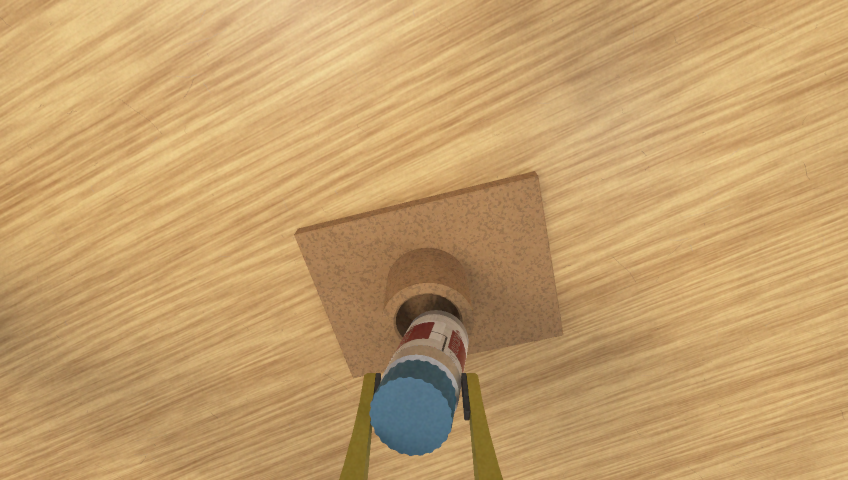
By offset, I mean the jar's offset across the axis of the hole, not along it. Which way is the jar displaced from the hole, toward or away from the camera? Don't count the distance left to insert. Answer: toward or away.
away
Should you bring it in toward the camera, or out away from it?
In toward the camera
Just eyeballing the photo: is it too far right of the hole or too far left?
It's too far right.
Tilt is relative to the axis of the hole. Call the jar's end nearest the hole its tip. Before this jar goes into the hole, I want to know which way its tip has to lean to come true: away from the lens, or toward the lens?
Toward the lens
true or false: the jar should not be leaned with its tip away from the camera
true
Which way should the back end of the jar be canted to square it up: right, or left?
It should be canted right.
